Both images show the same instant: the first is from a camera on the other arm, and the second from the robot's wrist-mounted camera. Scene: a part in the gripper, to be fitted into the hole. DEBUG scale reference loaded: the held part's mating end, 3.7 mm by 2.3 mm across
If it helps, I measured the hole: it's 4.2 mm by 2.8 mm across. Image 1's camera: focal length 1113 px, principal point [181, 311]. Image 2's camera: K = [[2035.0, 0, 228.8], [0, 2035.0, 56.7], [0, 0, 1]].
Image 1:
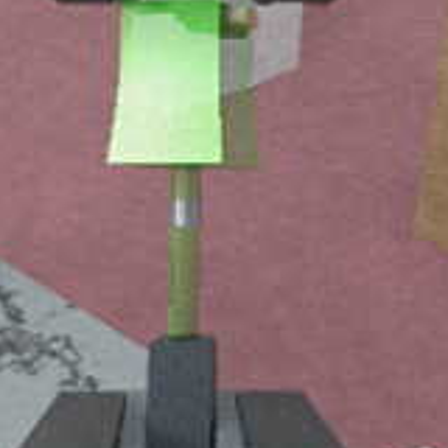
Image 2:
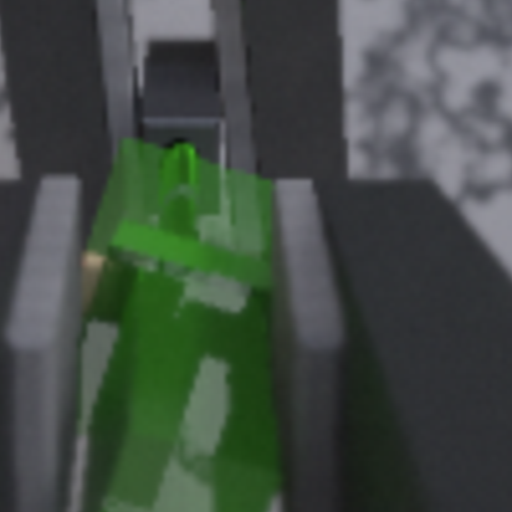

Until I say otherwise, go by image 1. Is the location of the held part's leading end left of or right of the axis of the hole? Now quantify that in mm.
0 mm

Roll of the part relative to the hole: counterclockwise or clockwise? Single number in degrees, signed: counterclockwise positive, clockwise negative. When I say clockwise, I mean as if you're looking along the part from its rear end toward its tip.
-17
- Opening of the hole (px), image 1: [183, 337]
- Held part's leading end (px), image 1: [184, 336]
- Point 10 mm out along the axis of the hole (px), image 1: [185, 221]
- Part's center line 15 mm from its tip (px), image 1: [187, 161]
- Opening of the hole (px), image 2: [179, 168]
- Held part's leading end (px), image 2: [179, 168]
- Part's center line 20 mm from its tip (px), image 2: [177, 269]
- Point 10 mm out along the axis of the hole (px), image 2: [179, 215]
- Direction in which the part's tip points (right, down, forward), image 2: [-0.02, -0.24, 0.97]
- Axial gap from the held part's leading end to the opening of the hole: 0 mm
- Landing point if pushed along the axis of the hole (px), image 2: [179, 167]
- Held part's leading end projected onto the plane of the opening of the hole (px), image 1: [184, 337]
